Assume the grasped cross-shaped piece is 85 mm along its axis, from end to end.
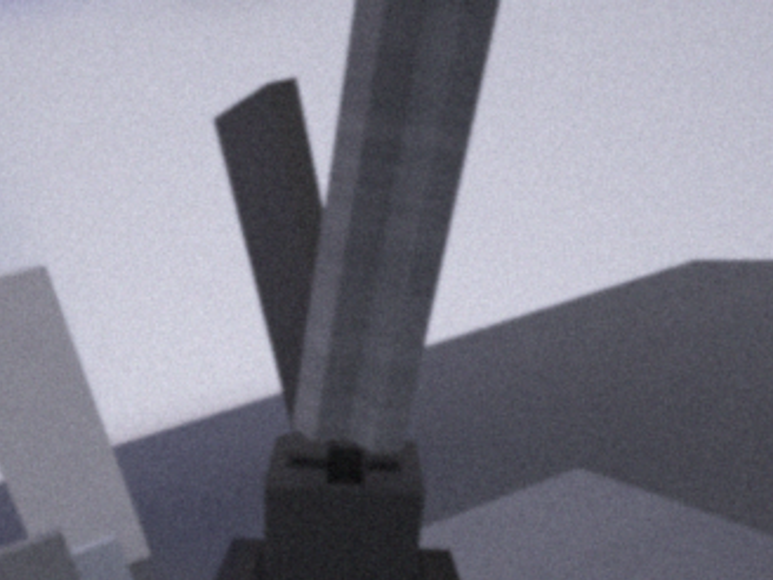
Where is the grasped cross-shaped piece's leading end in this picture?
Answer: (350, 429)
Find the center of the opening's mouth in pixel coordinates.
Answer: (345, 461)
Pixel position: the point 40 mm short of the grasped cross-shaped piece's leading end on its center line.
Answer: (415, 73)
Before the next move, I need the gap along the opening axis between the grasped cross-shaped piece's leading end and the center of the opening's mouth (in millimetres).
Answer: 8 mm
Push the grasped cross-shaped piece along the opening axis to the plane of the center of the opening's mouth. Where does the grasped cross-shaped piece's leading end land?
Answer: (347, 486)
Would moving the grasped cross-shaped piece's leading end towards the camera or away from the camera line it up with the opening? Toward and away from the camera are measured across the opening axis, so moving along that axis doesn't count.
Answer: Away
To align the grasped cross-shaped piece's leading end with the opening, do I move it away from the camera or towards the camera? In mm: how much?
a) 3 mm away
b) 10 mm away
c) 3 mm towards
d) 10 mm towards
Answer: b
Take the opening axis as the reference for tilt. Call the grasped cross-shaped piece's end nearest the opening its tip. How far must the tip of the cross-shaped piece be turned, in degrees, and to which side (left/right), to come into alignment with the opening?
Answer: 7.0 degrees, right
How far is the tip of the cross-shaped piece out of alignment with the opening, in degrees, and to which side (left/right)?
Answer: 7.0 degrees, left
